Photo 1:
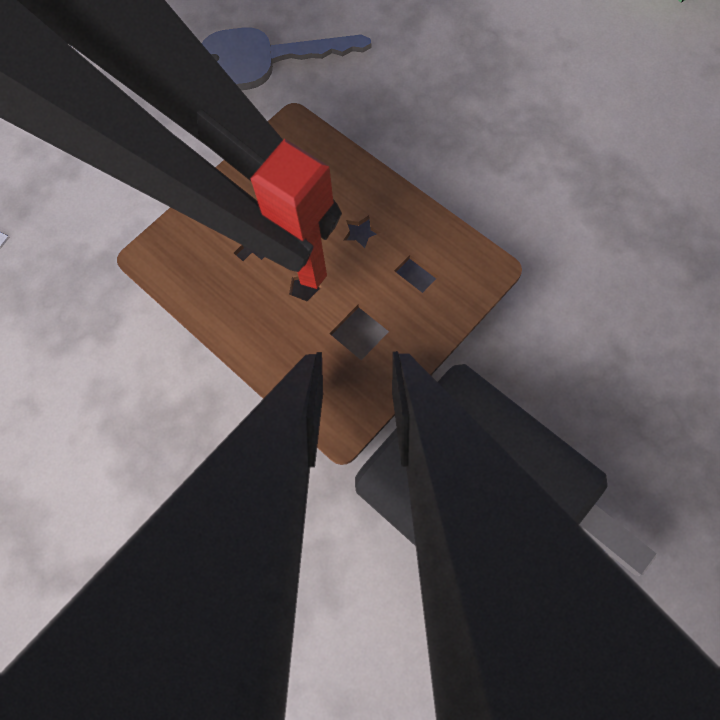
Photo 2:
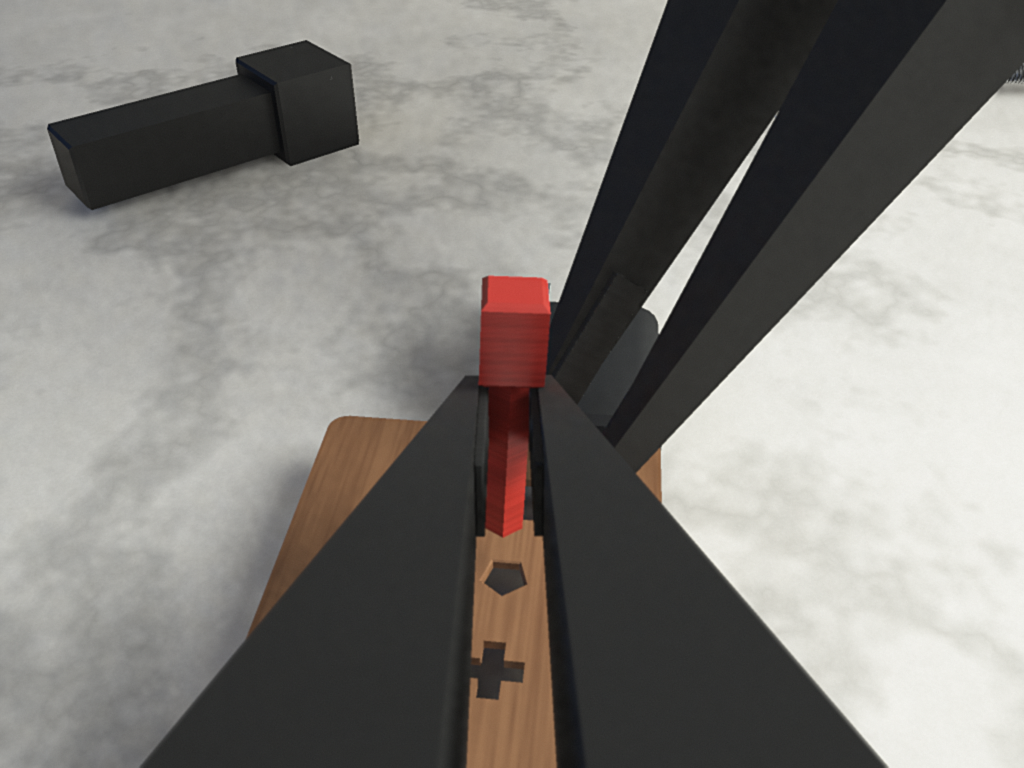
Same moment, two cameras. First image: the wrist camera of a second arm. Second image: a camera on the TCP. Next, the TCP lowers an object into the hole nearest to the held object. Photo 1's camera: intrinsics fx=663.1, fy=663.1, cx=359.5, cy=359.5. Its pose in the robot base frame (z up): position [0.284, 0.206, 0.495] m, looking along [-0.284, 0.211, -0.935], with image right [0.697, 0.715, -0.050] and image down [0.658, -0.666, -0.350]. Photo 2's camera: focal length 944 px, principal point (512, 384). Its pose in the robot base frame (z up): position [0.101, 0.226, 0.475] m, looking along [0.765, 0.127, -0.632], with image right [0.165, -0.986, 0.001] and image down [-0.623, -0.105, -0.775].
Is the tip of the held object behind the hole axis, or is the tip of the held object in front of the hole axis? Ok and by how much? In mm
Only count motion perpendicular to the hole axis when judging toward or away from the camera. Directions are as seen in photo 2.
4.0 mm behind
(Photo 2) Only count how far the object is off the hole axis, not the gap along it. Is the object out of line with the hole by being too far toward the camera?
No
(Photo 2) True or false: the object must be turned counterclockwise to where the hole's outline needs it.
False
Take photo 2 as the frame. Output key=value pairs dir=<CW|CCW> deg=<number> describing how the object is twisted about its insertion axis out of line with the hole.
dir=CCW deg=7
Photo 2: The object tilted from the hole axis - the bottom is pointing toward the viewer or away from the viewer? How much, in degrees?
4° toward
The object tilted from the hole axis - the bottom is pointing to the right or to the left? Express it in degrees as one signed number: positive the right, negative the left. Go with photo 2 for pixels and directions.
-3
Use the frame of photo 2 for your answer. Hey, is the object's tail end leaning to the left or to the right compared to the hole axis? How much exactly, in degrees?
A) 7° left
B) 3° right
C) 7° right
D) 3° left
B
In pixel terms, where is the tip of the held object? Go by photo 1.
(312, 276)
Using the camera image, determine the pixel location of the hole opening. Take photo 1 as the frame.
(304, 286)
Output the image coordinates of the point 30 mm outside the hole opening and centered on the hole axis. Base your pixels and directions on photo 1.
(287, 225)
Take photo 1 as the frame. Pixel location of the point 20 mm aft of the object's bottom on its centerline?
(304, 240)
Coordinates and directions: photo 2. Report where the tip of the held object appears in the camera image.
(502, 524)
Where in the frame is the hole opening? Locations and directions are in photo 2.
(504, 576)
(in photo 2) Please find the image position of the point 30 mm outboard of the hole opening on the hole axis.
(503, 458)
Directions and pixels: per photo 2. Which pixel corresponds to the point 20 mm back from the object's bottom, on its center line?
(507, 437)
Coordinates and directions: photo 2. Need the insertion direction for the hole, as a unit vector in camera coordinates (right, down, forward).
[0.00, 0.78, 0.63]
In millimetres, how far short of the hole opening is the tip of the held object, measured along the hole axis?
9.6 mm
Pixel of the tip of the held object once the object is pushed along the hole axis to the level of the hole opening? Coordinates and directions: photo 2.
(503, 559)
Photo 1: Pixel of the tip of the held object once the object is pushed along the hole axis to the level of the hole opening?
(316, 293)
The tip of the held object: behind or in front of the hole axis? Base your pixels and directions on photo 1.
In front
